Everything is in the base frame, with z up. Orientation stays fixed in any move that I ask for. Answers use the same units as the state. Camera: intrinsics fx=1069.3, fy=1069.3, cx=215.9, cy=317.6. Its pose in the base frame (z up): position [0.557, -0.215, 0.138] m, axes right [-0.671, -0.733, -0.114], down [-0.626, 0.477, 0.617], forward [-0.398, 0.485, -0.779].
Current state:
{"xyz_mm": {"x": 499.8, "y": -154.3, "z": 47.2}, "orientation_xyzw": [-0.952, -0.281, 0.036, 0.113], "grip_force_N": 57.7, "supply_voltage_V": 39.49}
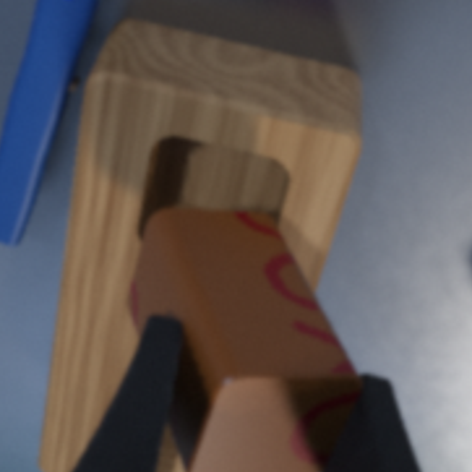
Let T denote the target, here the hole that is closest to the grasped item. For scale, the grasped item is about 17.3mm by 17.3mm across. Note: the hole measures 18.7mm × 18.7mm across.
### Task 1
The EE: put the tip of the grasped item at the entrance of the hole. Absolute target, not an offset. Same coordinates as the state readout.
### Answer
{"x": 501.7, "y": -156.7, "z": 38.2}
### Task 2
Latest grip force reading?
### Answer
57.7 N
